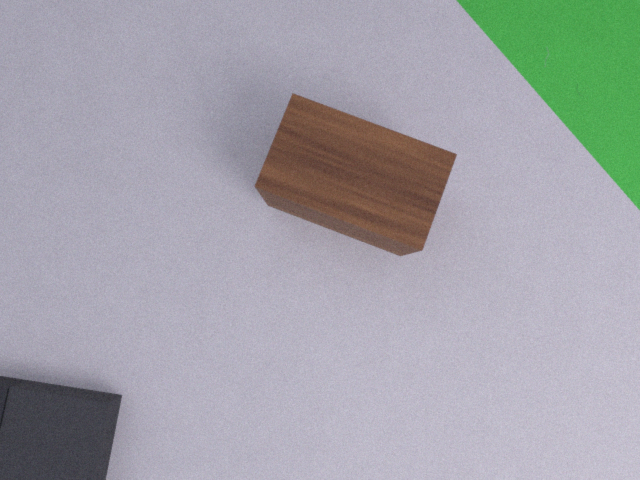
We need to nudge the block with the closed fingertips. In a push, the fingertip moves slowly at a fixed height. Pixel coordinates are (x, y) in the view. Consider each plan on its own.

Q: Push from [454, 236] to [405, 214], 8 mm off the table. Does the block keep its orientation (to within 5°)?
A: Yes.

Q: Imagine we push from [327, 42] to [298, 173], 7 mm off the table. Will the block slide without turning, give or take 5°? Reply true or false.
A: false

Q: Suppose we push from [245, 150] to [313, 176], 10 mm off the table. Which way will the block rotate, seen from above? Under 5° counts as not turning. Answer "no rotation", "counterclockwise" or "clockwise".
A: no rotation

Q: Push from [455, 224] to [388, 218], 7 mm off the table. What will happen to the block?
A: It slides, and turns clockwise by about 15° (seen from above).

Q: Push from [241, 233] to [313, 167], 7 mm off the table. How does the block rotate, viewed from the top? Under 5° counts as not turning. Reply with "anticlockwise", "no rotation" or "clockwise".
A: clockwise

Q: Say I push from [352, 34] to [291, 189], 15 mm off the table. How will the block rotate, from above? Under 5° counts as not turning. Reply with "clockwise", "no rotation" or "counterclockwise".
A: counterclockwise

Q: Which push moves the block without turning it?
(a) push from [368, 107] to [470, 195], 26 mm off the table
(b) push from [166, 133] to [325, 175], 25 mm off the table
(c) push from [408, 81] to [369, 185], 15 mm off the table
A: (b)

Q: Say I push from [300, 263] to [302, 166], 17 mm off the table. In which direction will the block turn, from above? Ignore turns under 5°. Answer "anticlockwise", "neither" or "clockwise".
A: clockwise

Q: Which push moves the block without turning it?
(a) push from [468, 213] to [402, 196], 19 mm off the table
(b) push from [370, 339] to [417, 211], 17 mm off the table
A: (a)
